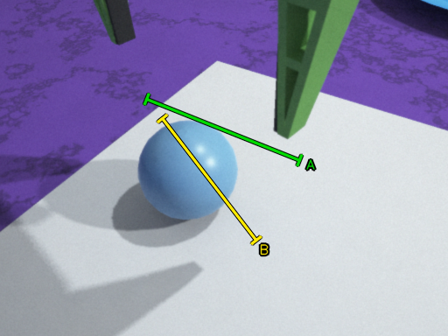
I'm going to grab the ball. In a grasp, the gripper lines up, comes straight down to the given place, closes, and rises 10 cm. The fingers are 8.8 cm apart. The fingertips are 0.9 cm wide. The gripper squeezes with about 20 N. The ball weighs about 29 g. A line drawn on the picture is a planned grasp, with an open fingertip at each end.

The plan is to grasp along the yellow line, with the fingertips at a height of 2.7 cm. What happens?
It's held firmly, and lifts cleanly.
